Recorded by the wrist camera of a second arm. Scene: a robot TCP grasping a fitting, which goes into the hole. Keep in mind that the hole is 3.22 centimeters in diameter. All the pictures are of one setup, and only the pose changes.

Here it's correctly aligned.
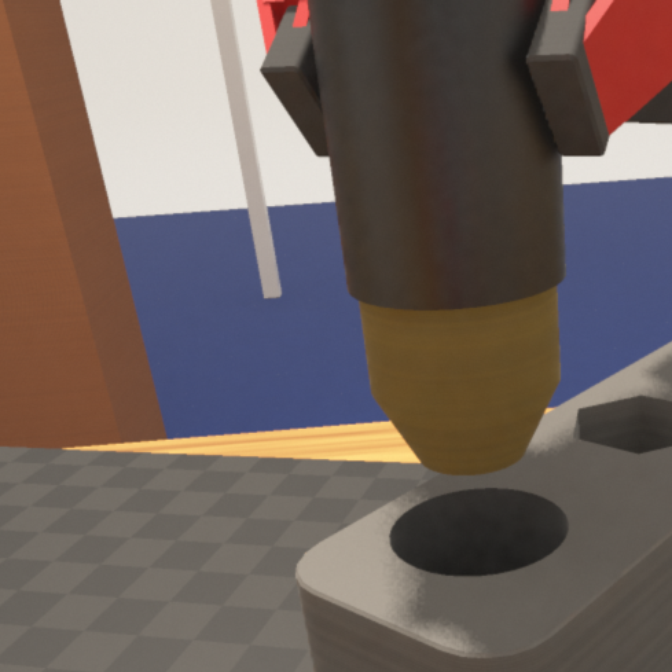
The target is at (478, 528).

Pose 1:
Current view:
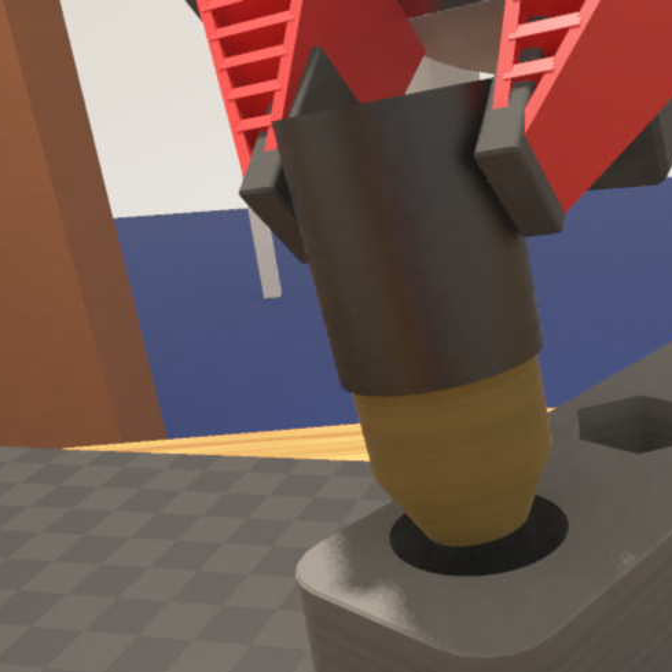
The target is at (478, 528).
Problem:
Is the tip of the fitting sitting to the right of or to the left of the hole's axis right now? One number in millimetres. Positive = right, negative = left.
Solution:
-0.2

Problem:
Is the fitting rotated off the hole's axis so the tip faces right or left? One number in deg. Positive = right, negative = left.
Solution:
6.7

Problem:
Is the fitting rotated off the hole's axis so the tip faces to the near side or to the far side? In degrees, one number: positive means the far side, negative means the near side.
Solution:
-4.0
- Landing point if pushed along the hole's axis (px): (477, 528)
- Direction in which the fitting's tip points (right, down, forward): [0.18, 0.90, 0.39]

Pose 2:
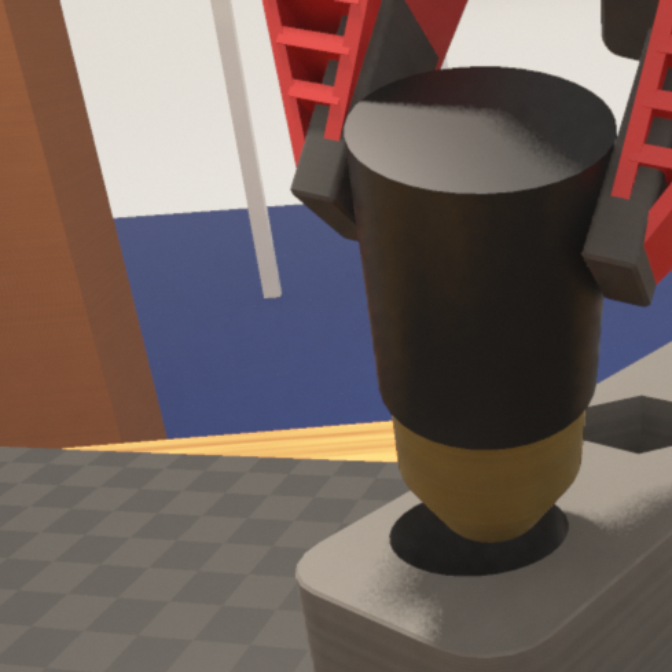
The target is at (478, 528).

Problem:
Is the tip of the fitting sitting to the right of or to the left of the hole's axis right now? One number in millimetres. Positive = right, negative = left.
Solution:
2.6

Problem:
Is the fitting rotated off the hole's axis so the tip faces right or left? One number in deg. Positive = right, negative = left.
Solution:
-1.9

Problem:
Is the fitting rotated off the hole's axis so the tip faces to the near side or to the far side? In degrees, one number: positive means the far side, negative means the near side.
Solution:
19.9
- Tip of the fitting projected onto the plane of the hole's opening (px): (492, 519)
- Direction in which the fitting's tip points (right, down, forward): [0.00, 0.68, 0.73]

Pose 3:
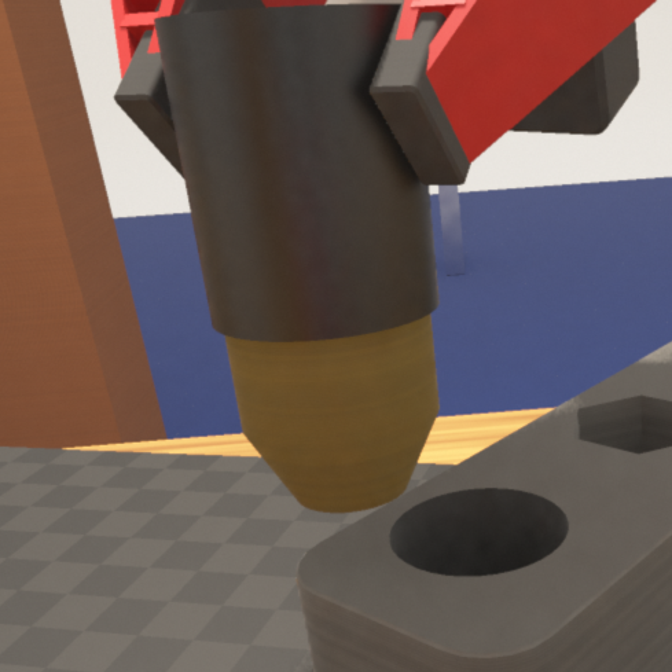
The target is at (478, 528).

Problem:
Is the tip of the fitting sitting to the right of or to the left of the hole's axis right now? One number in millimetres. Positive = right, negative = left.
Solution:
-20.8

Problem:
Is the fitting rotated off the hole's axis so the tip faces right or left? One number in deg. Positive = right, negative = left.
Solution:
-0.5

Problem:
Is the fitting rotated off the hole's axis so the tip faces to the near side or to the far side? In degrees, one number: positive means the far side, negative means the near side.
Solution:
-2.3
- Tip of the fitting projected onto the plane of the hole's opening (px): (362, 555)
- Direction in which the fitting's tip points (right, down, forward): [0.06, 0.91, 0.42]

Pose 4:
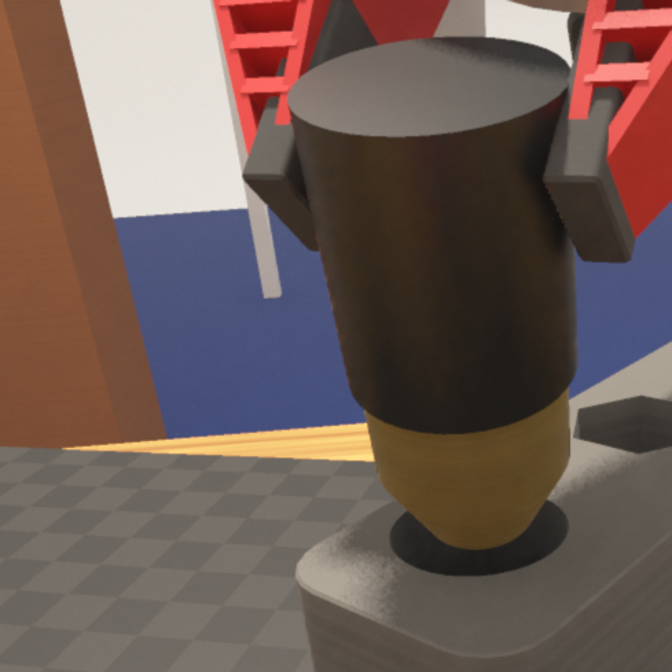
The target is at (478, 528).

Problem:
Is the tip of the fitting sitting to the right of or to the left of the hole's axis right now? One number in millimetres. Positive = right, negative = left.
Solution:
0.5

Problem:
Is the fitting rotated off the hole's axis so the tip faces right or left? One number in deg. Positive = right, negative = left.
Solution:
1.4

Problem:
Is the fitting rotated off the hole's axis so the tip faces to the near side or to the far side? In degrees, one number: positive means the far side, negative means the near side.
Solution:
14.4
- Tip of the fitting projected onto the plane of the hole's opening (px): (483, 545)
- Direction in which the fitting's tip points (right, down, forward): [0.06, 0.75, 0.66]

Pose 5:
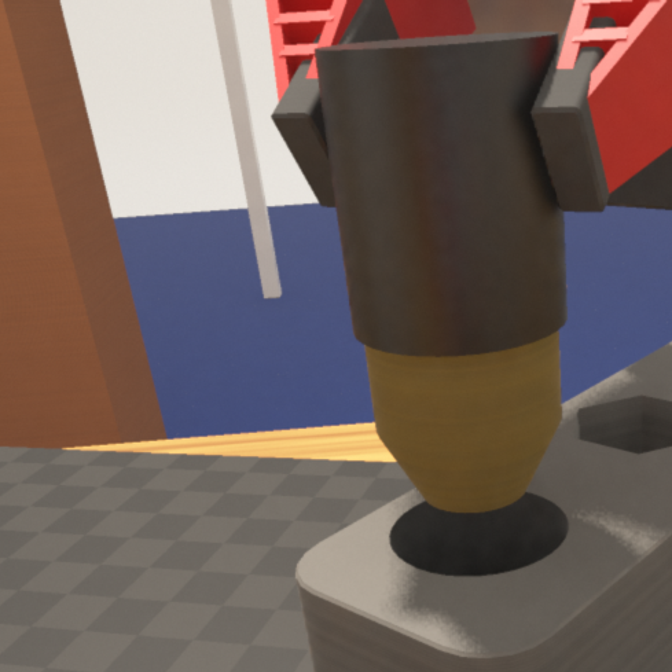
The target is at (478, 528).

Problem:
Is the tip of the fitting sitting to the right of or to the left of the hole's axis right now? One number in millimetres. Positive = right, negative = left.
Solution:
-0.1

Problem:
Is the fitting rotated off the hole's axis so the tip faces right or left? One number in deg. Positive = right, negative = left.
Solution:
-0.1

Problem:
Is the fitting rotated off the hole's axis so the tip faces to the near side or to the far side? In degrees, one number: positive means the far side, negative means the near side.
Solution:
0.1
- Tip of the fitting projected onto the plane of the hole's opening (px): (478, 528)
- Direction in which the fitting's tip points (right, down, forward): [0.06, 0.89, 0.46]

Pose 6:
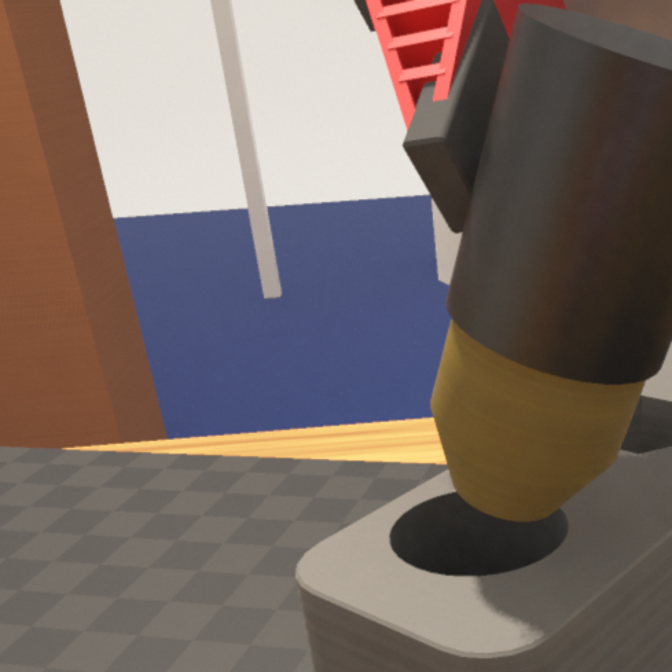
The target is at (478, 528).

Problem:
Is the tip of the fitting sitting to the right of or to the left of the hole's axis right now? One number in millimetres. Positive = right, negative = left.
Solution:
5.0

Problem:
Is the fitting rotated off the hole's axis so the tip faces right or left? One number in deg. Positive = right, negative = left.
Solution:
-18.2

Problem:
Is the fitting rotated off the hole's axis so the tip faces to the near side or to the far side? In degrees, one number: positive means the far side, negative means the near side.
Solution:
6.8
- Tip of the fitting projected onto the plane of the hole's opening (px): (508, 542)
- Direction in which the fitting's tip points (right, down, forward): [-0.26, 0.81, 0.52]

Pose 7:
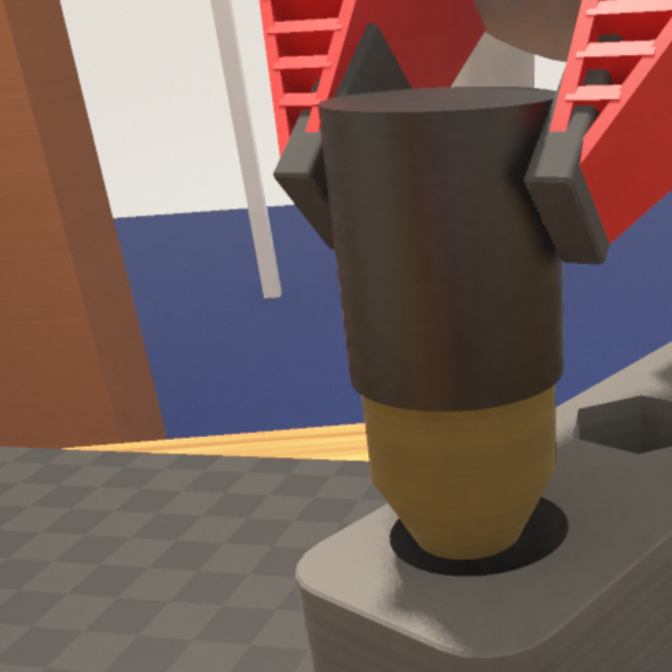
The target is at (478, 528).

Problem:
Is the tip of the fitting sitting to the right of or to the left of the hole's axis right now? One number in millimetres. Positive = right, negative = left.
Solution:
-2.0

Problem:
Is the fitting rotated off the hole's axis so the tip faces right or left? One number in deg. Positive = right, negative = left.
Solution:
-1.5

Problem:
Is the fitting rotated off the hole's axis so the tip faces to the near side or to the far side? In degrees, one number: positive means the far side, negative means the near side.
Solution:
0.6
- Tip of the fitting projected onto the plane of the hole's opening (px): (468, 536)
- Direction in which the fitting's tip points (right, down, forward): [0.03, 0.89, 0.46]
